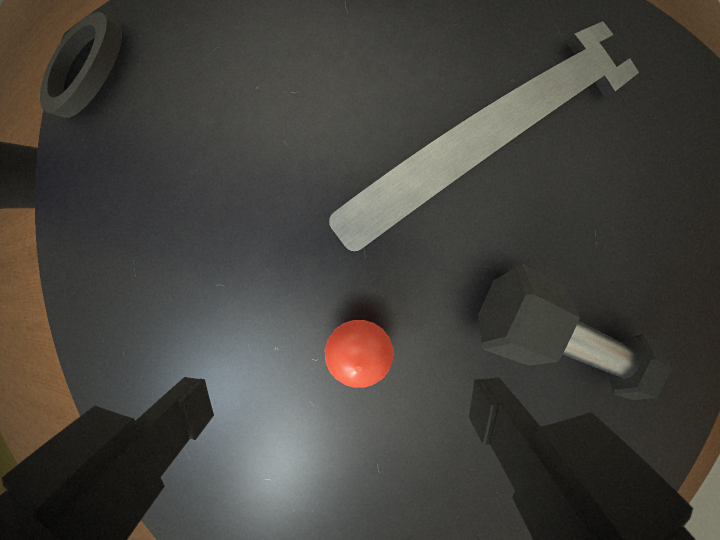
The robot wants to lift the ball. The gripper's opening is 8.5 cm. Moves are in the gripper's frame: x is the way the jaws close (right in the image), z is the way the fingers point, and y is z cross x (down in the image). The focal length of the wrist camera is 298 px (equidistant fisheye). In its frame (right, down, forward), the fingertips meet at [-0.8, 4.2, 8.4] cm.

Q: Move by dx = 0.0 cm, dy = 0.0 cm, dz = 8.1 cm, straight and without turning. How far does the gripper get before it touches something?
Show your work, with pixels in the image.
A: Path of the gripper's tip: [335, 406] to [348, 324]
Height above the table: 9.5 cm to 1.5 cm
Nothing is in the way.
Answer: All the way

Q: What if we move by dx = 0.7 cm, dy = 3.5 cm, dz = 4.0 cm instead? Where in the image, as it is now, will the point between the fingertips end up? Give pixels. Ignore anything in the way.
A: [362, 419]

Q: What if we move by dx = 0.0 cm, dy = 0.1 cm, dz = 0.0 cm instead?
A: [335, 408]
